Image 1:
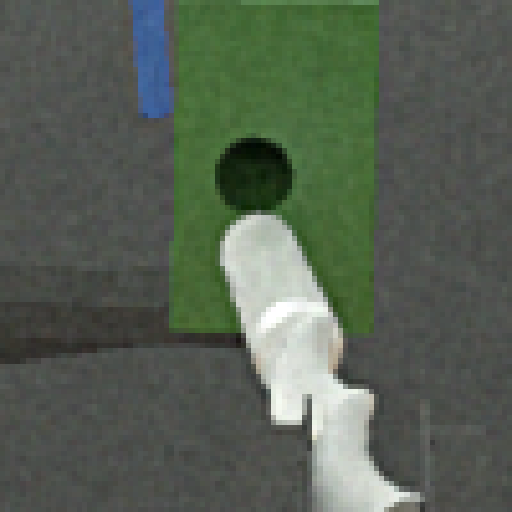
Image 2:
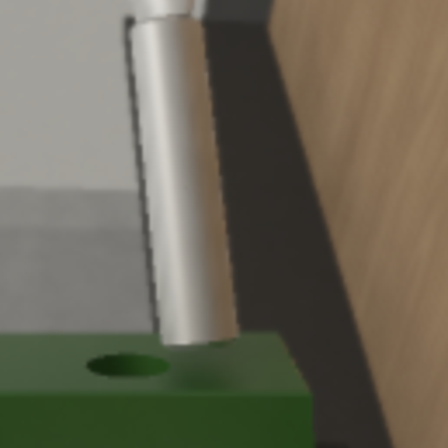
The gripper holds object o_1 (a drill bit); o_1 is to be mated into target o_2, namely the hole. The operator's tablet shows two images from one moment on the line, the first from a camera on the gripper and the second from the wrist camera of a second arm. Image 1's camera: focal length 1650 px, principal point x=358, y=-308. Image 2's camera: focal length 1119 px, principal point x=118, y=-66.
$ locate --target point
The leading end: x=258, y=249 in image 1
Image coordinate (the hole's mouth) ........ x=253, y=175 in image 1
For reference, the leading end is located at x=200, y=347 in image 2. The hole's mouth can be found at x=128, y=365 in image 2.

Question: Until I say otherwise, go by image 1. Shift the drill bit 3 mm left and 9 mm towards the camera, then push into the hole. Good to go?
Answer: Not yet. Tilt the drill bit's tail end 9 deg left and 7 deg away from the camera, pivoting on its leading end. Then make that move, and guide it straight in.
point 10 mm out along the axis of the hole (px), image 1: x=248, y=198
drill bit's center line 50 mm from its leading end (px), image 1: x=304, y=364
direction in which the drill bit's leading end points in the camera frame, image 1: [-0.16, 0.08, 0.98]
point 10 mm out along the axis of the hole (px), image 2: x=127, y=287
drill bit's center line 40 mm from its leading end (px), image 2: x=168, y=51
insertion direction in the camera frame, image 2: [0.00, 1.00, -0.10]
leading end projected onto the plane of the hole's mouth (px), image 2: x=200, y=363
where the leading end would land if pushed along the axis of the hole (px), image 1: x=259, y=244
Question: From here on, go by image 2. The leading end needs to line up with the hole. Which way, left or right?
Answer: left
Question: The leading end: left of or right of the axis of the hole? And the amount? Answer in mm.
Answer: right, 10 mm
